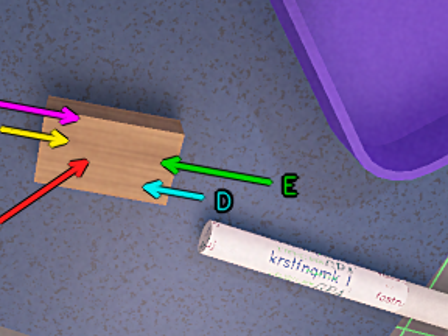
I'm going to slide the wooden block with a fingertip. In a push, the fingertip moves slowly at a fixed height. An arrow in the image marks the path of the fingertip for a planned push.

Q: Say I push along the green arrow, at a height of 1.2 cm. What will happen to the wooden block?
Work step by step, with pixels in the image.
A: The push goes from (269, 182) to (164, 163).
In the image, it goes mostly left.
The center of mass is at (107, 150).
The push's line passes through the center of mass.
Pushing left, through the center of mass, slides it with almost no turn.
Answer: It slides along with almost no turn.
